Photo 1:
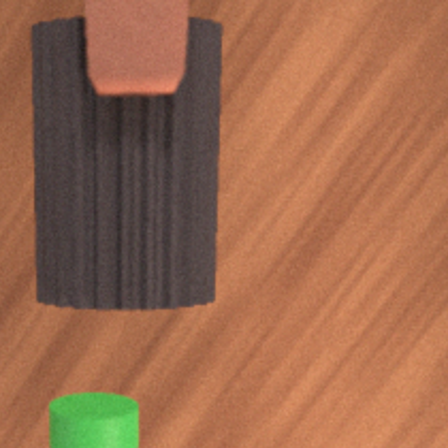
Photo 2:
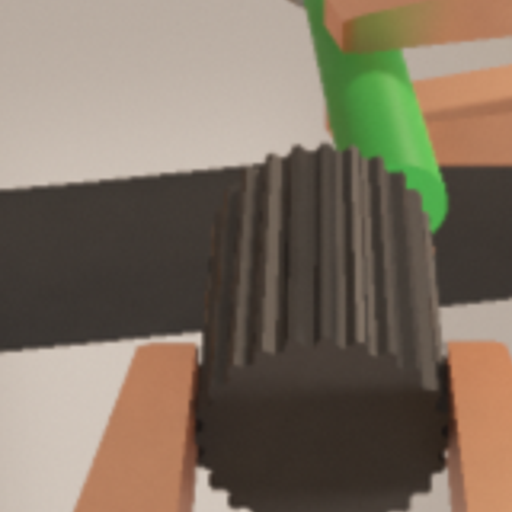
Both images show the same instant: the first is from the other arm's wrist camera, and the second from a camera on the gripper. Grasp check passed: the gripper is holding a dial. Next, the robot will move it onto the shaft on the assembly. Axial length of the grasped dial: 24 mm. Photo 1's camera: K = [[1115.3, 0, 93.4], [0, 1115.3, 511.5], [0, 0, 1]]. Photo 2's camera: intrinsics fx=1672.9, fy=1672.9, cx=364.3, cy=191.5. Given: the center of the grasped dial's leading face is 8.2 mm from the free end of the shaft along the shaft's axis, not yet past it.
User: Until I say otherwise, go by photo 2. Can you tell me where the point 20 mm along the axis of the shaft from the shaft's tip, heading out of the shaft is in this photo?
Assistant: [435, 354]
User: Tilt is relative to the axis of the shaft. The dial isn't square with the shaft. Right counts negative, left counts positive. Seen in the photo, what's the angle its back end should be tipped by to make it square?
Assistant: -6°
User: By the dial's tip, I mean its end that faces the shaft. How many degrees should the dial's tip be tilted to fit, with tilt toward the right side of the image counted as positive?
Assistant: -6°
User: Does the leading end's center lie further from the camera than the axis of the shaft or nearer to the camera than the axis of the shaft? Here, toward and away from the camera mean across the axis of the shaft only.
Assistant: nearer
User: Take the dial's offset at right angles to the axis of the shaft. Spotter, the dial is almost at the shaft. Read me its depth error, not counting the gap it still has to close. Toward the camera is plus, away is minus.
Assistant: +4.3 mm
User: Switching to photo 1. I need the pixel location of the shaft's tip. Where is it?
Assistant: [93, 405]
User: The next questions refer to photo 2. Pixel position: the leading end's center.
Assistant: [321, 236]
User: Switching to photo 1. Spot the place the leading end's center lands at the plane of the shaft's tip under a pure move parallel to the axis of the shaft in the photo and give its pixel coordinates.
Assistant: [124, 383]
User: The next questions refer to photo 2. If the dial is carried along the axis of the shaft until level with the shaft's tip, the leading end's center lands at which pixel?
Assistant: [311, 180]
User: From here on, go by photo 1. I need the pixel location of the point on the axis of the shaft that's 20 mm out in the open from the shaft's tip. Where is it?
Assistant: [93, 179]
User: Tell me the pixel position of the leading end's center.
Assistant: [125, 299]
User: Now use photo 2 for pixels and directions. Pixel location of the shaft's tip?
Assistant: [397, 206]
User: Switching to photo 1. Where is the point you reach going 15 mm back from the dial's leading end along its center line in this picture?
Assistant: [126, 132]
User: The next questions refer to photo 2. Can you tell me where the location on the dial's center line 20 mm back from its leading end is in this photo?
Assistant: [322, 403]
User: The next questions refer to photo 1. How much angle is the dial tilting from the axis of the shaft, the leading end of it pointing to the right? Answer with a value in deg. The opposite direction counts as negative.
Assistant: 0
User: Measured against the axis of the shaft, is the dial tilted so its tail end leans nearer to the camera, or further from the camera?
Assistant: further
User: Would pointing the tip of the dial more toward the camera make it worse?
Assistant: Yes
